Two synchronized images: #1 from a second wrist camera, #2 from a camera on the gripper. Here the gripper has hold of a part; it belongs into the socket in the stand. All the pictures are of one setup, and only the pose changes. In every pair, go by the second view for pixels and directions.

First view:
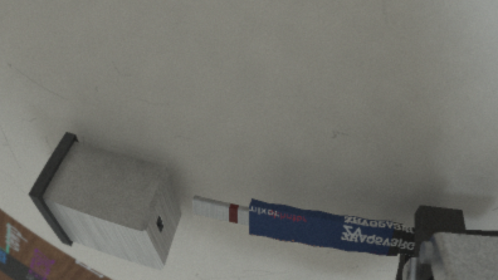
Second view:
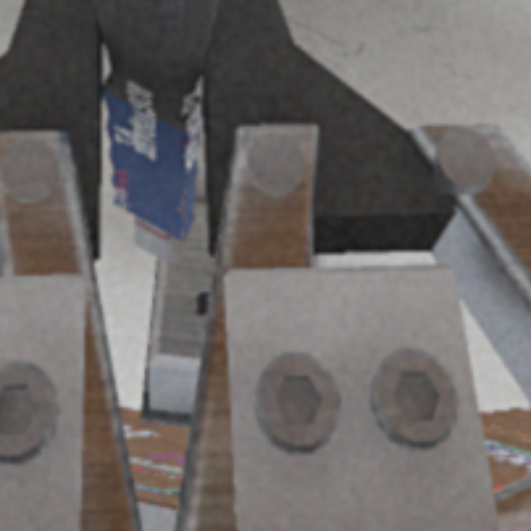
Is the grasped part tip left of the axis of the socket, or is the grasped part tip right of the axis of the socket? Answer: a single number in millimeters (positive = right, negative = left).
-8.5
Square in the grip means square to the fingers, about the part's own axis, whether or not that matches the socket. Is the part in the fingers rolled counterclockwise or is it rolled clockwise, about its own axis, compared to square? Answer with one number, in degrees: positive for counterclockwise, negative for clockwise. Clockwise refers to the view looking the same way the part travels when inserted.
-28
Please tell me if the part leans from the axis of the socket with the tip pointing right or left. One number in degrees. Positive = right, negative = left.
0
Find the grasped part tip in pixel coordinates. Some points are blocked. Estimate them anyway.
(154, 245)

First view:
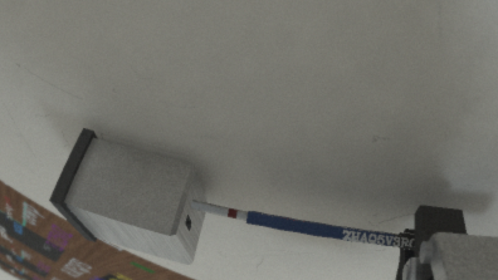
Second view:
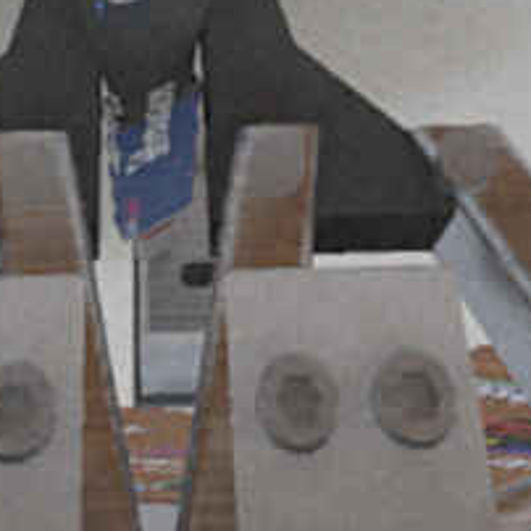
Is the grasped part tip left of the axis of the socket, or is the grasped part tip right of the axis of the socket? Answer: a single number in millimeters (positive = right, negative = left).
-6.4
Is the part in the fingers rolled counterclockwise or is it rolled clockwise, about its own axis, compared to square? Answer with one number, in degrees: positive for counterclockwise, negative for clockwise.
26
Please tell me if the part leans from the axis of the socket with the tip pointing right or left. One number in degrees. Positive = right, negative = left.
0
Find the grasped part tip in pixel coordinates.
(154, 245)

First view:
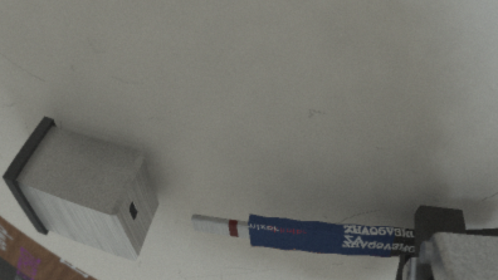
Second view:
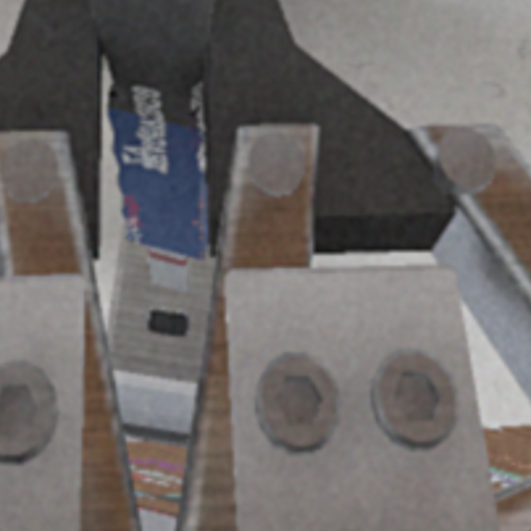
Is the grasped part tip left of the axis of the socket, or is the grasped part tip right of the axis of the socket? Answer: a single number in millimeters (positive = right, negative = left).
0.3
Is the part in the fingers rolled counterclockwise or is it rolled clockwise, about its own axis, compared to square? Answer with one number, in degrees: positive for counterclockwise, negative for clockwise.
-17
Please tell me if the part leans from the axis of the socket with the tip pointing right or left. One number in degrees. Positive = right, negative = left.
2
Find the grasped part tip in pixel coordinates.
(170, 279)

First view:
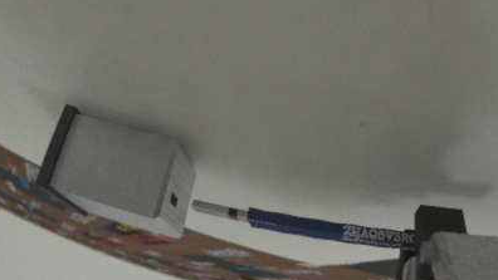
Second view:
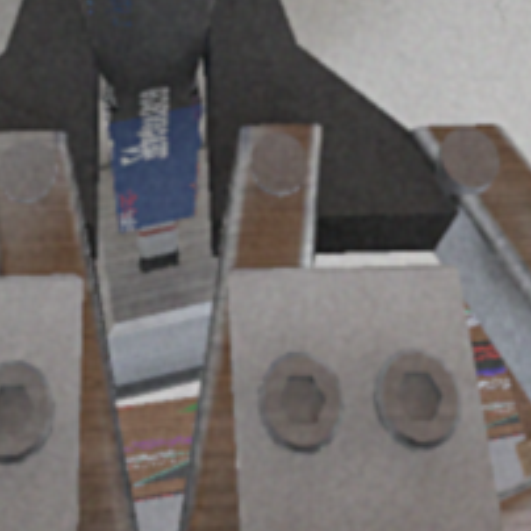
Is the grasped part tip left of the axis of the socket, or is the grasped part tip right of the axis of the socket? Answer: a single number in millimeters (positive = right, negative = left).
-0.2
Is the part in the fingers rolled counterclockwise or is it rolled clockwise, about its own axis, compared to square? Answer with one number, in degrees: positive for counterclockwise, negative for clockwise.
10
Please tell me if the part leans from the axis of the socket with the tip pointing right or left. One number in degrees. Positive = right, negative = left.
0
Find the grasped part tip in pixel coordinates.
(157, 246)
